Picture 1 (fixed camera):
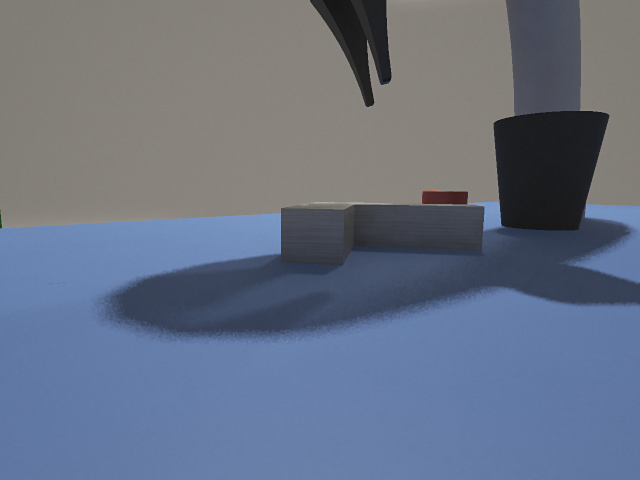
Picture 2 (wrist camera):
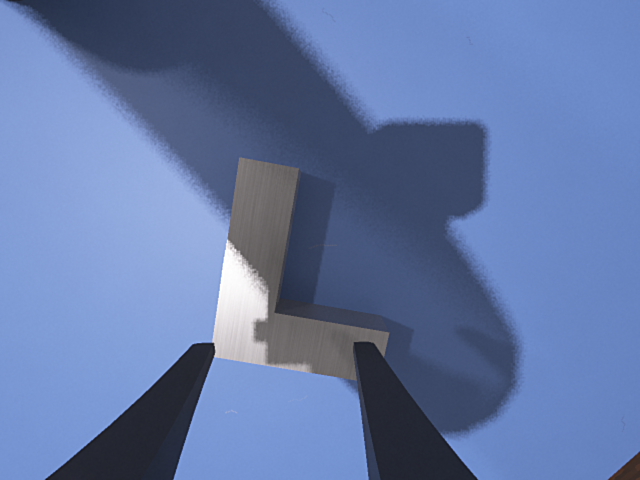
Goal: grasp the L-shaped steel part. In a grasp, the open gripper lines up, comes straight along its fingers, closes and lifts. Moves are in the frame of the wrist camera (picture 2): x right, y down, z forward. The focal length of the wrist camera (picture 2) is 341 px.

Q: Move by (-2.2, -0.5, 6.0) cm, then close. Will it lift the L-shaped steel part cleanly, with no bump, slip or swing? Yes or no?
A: Yes

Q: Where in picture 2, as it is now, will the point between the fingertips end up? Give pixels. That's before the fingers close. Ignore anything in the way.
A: (251, 297)

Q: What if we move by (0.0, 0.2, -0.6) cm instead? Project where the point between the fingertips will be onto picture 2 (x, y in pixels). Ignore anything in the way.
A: (282, 359)

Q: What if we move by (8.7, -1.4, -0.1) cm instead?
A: (575, 300)
